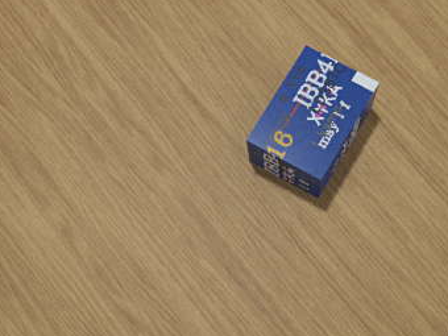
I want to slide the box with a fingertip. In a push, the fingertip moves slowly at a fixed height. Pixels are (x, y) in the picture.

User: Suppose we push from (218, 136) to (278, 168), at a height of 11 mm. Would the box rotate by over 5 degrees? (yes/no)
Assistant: yes
